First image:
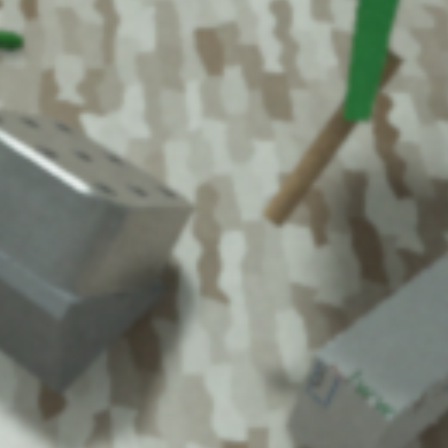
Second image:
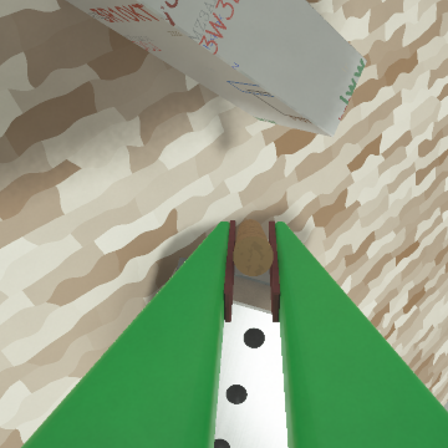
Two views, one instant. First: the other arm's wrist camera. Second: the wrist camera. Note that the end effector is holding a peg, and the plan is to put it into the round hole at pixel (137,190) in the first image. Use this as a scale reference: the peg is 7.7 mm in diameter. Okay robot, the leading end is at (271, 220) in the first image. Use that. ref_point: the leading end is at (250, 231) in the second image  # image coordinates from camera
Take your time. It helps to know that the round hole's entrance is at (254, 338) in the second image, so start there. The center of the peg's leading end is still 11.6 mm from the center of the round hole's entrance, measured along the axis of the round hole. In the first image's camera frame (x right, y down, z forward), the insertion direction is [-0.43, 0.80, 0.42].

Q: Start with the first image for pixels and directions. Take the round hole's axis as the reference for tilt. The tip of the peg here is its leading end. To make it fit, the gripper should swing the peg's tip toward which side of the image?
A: Right
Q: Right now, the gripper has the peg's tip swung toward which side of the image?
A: Left
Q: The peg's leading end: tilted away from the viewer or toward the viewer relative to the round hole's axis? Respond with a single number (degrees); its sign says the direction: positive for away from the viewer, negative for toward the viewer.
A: 1
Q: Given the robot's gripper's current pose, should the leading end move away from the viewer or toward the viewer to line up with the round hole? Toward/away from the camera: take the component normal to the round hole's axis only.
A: Away
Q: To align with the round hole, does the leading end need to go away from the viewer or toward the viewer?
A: Away
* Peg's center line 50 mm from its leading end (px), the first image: (376, 76)
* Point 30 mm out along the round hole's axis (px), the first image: (182, 101)
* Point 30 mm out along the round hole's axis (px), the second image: (254, 381)
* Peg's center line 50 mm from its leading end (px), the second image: (252, 251)
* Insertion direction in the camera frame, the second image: [0.03, -0.15, 0.99]
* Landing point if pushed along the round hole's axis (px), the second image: (250, 224)
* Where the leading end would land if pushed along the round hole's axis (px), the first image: (252, 253)
